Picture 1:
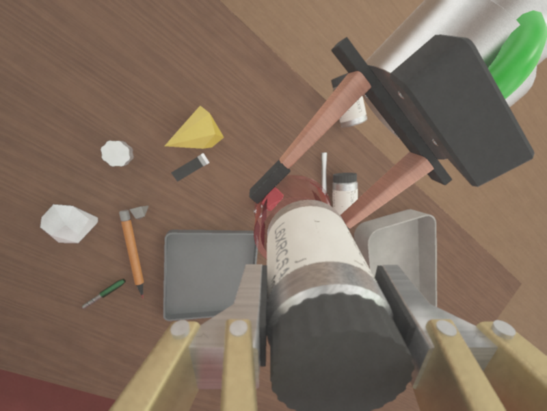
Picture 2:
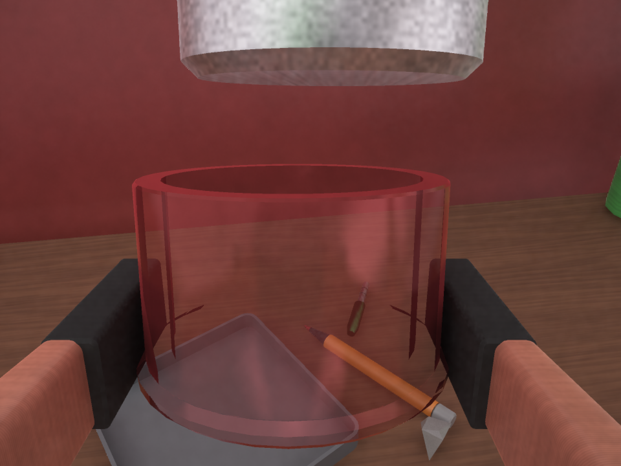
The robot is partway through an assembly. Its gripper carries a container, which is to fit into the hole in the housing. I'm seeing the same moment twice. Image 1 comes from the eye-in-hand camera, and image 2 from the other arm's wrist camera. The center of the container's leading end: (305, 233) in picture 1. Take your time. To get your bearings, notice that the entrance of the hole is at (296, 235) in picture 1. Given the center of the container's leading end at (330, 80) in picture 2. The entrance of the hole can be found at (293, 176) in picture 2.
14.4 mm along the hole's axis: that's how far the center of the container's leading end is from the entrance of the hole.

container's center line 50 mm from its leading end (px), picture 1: (324, 309)
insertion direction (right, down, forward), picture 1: [0.00, -0.45, 0.89]
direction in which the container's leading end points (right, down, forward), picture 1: [-0.02, -0.43, 0.90]
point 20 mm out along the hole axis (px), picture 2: (292, 48)
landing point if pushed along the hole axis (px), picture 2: (329, 183)
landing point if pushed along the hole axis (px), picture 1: (302, 219)
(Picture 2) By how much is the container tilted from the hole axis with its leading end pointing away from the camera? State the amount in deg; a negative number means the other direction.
2
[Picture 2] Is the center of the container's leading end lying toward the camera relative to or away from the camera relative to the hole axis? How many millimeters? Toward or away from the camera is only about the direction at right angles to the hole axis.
toward, 10.4 mm
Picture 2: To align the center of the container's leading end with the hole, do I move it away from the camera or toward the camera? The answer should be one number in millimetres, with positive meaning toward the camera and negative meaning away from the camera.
-10.4
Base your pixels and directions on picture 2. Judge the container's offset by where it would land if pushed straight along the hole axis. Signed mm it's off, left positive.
-5.6 mm
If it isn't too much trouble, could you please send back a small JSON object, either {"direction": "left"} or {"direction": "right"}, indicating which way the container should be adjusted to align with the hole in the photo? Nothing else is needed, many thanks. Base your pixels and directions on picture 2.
{"direction": "left"}
